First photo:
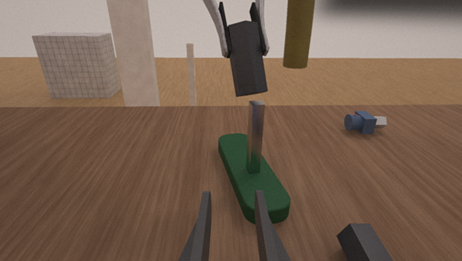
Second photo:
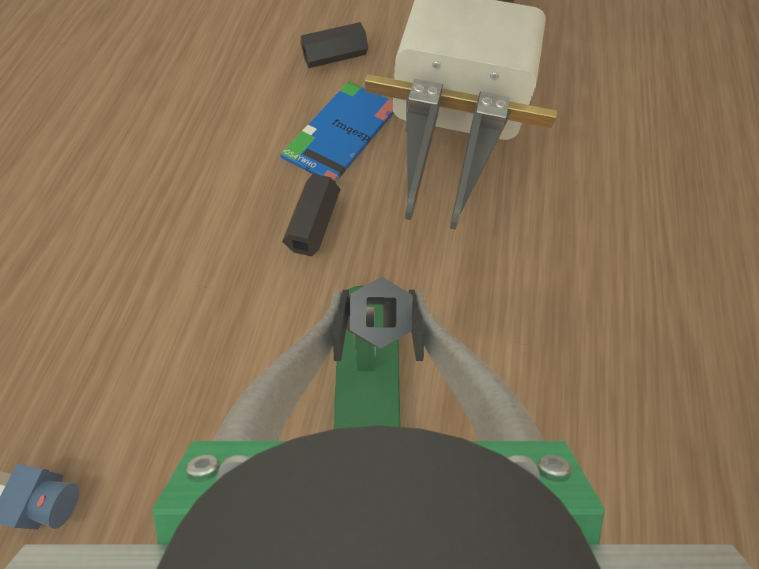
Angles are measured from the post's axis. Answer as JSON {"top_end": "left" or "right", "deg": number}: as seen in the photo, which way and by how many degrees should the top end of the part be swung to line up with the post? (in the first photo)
{"top_end": "right", "deg": 12}
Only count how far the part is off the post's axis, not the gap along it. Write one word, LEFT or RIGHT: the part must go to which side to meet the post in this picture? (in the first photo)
RIGHT
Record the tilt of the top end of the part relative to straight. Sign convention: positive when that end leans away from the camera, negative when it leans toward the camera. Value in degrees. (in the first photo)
20°
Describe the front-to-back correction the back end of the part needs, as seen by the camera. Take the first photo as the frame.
Leaning toward the camera
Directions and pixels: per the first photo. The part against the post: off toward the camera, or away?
away
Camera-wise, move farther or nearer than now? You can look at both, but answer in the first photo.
Nearer
